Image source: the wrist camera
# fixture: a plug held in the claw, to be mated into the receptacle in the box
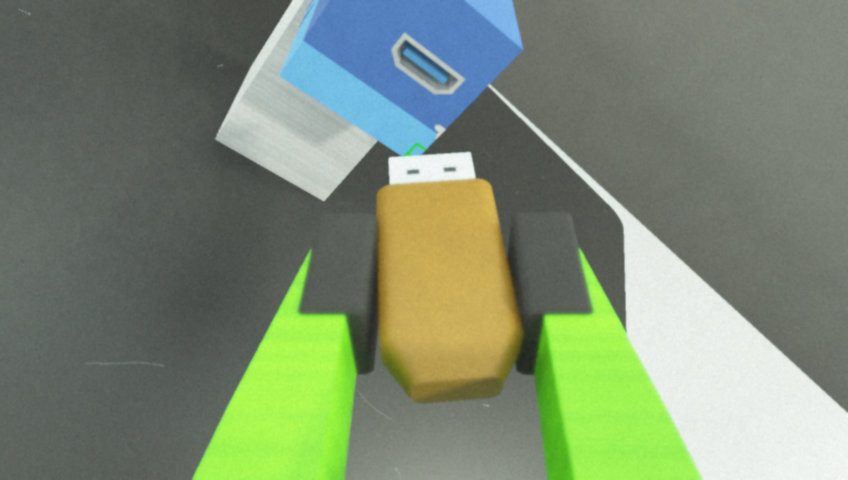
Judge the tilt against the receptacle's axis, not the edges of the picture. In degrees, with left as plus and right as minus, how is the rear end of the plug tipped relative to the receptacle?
-5°

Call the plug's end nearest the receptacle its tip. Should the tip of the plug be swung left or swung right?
It should be swung right.

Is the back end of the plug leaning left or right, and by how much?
Right, 5°

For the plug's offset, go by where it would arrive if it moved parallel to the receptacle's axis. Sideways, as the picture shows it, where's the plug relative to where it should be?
Too far right

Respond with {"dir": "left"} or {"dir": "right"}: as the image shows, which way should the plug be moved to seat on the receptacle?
{"dir": "left"}

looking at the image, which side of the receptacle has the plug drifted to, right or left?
right

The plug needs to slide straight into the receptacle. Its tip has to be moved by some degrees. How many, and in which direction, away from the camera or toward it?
4 degrees, away from the camera.

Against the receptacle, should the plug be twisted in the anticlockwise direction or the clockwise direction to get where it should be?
clockwise

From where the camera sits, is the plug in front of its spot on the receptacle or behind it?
behind

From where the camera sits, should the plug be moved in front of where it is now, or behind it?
in front
